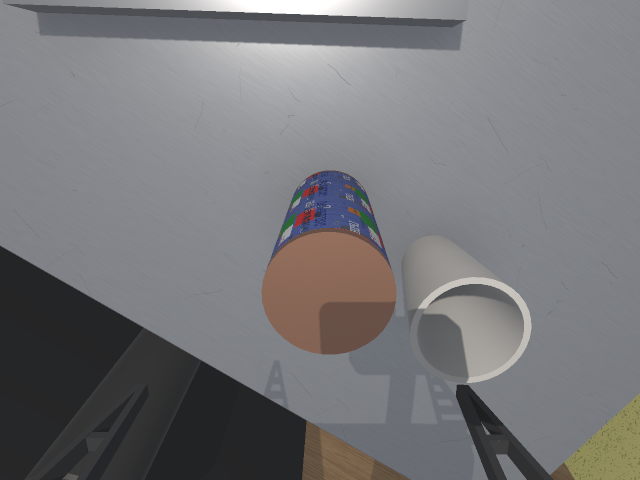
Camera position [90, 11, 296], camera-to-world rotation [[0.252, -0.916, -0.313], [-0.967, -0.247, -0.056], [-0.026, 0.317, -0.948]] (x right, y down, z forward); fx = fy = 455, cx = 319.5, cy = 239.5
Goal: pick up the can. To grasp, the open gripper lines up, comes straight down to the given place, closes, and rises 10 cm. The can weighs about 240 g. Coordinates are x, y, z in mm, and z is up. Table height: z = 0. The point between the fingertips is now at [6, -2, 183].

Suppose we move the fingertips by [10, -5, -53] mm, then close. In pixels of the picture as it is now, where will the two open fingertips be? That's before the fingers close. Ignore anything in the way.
[215, 289] and [443, 288]

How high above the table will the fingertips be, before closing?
131 mm

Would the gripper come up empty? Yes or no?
No

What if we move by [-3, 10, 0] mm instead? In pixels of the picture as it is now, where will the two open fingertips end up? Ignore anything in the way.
[114, 389] and [421, 390]

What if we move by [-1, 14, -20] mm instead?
[128, 345] and [398, 345]

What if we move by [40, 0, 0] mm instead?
[168, 267] and [509, 265]

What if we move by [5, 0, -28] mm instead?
[180, 329] and [439, 328]

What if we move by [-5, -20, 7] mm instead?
[205, 435] and [522, 436]

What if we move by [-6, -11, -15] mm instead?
[194, 382] and [467, 383]
